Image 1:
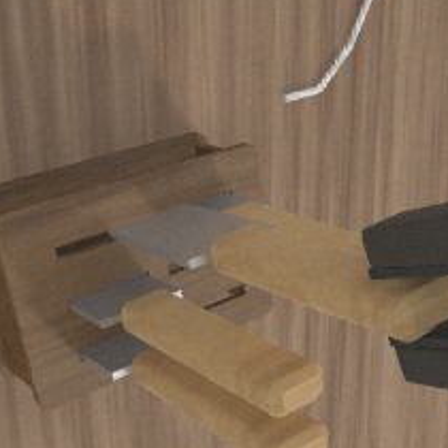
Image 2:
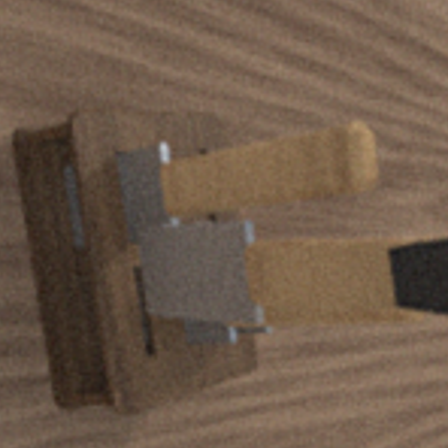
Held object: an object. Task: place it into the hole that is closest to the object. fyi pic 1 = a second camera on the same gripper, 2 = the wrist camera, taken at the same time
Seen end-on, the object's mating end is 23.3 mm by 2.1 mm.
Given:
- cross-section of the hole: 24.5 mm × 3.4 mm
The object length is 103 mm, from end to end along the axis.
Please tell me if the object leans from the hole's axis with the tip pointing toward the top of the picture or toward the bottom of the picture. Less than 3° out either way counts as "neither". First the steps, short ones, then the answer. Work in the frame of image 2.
Tip at [143, 271]
50 mm back along its center line: [281, 273]
If it were straight, that would be at [290, 258]
The difference has a component of 14.5 px toward the bottom of the picture
At about 4.56 px/mm, that's 14.5 / 4.56 = 3.2 mm
Its back end leans asin(3.2 / 50) = 4° that way, so its tip points toward the top of the picture
Answer: Up
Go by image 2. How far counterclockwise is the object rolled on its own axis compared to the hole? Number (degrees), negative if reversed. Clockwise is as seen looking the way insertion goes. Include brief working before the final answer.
Across its tip, its midline runs from [137, 228] to [149, 313]
Matched to the hole, that would run from [138, 227] to [148, 313]
So it's rolled about 2° counterclockwise
Answer: 2
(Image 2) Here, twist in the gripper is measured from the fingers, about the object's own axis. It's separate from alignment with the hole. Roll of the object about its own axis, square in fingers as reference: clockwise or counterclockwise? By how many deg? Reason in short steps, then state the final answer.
Across its tip, its midline runs from [137, 228] to [149, 313]
Square in the fingers, that would run from [136, 228] to [150, 313]
So it's rolled about 1° clockwise
Answer: 1° clockwise
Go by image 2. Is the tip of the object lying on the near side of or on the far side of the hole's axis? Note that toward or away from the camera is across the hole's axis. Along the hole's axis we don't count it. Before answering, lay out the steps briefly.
Image 2: tip at [143, 271], hole at [145, 311]
Image 1: tip at [147, 219], hole at [99, 239]
Let g be the gap along the axis, d the offset away from image 2's camera, and s the offset downward in image 2
s ≈ -10.6 mm
In image 2 it looks -0.1 mm out along the axis: 0.63 g + 0.77 d + 0.03 s = -0.1
In image 1 it looks -9.8 mm across the axis (down is positive): 0.84 d + 0.54 s = -9.8
Solving: g = 6.3 mm, d = -4.9 mm
Answer: Near side
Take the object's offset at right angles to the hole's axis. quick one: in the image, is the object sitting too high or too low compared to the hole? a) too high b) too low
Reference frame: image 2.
a
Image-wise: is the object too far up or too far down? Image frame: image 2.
Too far up
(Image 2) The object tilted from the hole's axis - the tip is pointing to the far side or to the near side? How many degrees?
4° to the far side
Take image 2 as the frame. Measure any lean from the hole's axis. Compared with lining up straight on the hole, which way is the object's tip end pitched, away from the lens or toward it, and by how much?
Away from the lens, 4°
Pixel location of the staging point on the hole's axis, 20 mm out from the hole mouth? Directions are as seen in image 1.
[140, 258]
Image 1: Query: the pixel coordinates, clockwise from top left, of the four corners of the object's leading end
[107, 230], [183, 204], [184, 208], [108, 234]
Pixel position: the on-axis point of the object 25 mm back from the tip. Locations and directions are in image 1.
[196, 235]
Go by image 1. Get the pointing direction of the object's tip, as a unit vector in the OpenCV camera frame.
[-0.60, -0.23, 0.76]
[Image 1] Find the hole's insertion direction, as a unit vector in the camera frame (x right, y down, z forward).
[-0.65, -0.28, 0.70]
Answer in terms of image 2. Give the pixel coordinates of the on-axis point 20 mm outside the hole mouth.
[196, 309]
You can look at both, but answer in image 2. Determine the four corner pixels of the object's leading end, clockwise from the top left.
[135, 228], [138, 227], [151, 313], [147, 313]
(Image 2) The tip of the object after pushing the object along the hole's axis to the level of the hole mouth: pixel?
[127, 272]
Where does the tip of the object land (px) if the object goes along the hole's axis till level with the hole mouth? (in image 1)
[134, 214]
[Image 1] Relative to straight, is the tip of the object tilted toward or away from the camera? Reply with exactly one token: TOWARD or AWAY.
AWAY
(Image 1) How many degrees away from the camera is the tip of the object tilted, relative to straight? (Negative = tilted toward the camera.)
5°
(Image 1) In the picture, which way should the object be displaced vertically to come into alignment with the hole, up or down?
Down
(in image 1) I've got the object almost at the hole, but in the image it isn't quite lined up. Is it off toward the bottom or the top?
top
